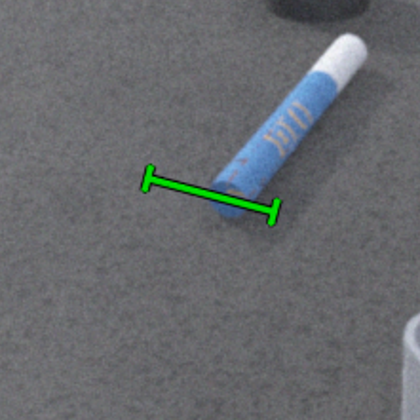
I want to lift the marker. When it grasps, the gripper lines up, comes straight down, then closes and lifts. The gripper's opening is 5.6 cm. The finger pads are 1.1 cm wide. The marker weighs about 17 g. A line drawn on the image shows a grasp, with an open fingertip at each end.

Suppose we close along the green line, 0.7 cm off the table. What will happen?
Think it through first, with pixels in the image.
Open fingertips: (147, 178) and (274, 211)
Way in: clear.
The fingers overlap it by 0.9 cm from their tips.
Width at the pads: 1.5 cm
Once gripped, the pads press on it head-on.
Weight: about 17 g
Center of mass: (296, 116), 6.8 cm horizontally from the middle of where it's gripped
The pads can hold that.
Answer: It's held firmly, and lifts cleanly.
